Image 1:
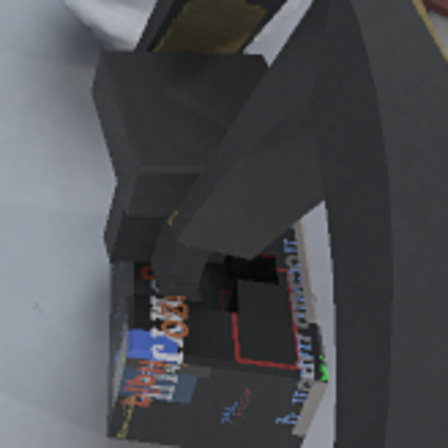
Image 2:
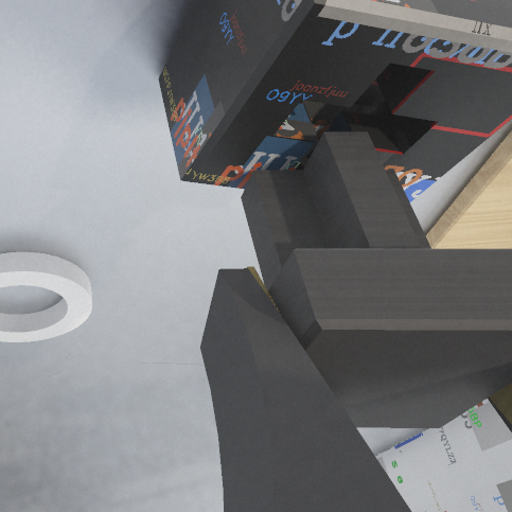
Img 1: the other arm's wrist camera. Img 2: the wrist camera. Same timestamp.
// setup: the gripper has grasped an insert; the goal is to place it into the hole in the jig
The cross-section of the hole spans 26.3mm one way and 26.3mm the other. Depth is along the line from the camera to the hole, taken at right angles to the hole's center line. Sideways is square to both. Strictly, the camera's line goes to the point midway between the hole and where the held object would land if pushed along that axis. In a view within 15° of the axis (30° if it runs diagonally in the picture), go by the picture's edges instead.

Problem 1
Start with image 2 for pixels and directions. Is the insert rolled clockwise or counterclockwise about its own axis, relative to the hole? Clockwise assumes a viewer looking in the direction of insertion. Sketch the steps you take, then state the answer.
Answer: Across its leading end, its midline runs from (246, 184) to (384, 184)
Matched to the hole, that would run from (253, 173) to (375, 194)
So it's rolled about 13° counterclockwise
Answer: Counterclockwise
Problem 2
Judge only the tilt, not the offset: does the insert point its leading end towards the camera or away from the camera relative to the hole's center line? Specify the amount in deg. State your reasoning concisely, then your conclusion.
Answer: If it were straight, the insert would be seen about 55° from end-on
It's seen about 52° from end-on
Its tail end leans 55 - 52 = 3° towards the camera, so its leading end points away from the camera
Answer: 3° away
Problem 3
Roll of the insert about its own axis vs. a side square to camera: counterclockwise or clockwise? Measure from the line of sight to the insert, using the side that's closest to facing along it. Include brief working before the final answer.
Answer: Across its leading end, its midline runs from (246, 184) to (384, 184)
Square to the camera, that would run from (246, 208) to (391, 156)
So it's rolled about 33° clockwise
Answer: Clockwise
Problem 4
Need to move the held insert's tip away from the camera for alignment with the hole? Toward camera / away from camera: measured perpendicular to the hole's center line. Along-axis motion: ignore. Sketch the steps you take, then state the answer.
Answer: Image 2: leading end at (315, 184), hole at (355, 128)
Image 1: leading end at (163, 248), hole at (217, 262)
Let g be the gap along the axis, d the offset away from image 2's camera, and s the offset to the right in image 2
s ≈ -9.0 mm
In image 2 it looks 6.6 mm out along the axis: 0.79 g + 0.62 d + 0.03 s = 6.6
In image 1 it looks -1.0 mm out along the axis: 0.67 g - 0.66 d - 0.33 s = -1.0
Solving: g = 2.2 mm, d = 8.3 mm
Answer: No
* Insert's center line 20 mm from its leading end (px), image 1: (183, 182)
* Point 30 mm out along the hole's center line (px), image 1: (246, 165)
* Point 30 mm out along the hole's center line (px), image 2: (419, 275)
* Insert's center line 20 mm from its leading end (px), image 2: (347, 270)
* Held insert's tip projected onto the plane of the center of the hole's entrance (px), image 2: (311, 175)
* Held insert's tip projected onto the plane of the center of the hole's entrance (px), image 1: (161, 255)
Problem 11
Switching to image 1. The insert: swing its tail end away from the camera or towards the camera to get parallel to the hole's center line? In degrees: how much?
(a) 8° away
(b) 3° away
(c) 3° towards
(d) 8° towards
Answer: c
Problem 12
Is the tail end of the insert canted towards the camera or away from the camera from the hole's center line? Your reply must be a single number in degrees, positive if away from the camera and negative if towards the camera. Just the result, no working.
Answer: 3
